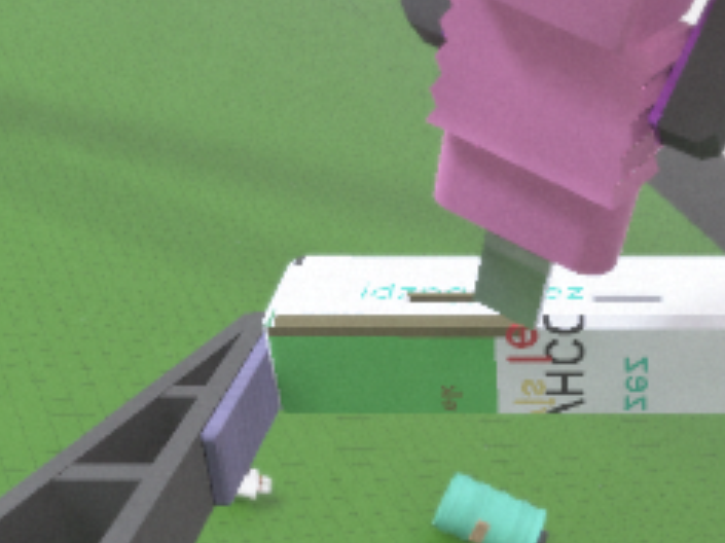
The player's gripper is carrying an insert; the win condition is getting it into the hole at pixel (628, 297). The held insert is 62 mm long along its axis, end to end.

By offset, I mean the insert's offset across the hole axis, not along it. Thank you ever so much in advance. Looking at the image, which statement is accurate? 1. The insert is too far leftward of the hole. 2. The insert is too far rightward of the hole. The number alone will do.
1
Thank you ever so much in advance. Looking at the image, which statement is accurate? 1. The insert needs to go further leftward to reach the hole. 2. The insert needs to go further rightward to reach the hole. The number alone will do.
2
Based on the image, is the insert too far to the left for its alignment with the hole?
Yes
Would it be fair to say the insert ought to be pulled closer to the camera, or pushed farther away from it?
pushed
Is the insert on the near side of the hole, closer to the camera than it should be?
Yes
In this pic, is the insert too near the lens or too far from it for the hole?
Too near
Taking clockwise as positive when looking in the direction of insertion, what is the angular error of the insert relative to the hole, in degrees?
27°
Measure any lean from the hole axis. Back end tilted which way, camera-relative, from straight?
Toward the camera.
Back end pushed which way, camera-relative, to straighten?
Away from the camera.
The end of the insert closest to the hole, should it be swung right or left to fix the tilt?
It should be swung right.
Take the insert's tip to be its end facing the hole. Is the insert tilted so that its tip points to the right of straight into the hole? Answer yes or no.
no
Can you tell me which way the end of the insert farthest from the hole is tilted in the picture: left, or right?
Right
